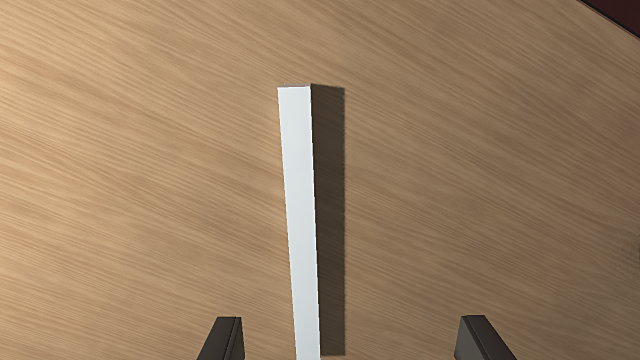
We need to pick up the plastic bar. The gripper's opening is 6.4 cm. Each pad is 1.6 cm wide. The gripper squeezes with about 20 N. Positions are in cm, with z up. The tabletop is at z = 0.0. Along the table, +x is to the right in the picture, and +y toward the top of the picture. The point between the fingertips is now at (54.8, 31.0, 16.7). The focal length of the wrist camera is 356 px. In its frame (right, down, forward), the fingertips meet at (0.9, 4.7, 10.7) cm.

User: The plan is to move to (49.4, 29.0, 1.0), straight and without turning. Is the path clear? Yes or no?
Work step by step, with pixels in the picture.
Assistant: Path of the gripper's tip: (350, 336) to (256, 191)
Height above the table: 16.7 cm to 1.0 cm
After 15.6 cm, a finger hits the plastic bar at (305, 184).
Answer: No
